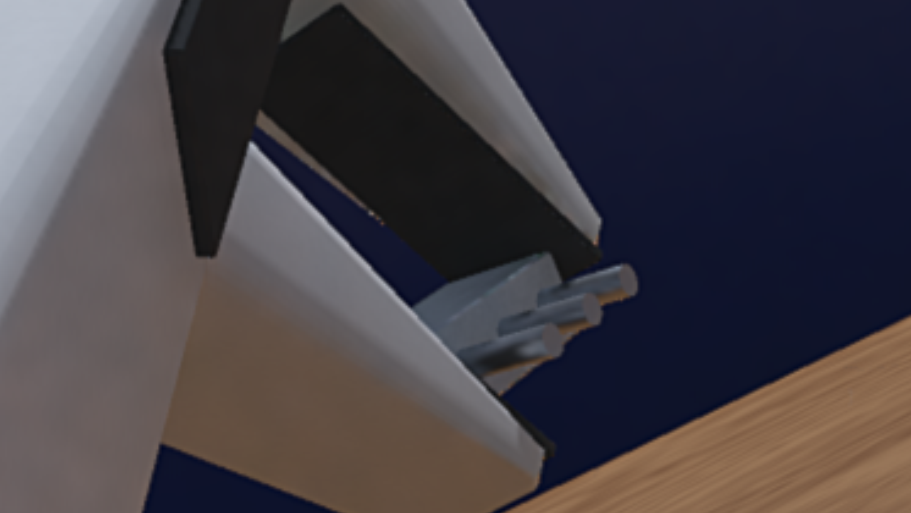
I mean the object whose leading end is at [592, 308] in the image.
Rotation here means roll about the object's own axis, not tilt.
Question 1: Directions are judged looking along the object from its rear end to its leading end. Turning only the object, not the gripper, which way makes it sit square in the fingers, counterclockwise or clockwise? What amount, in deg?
26 degrees clockwise
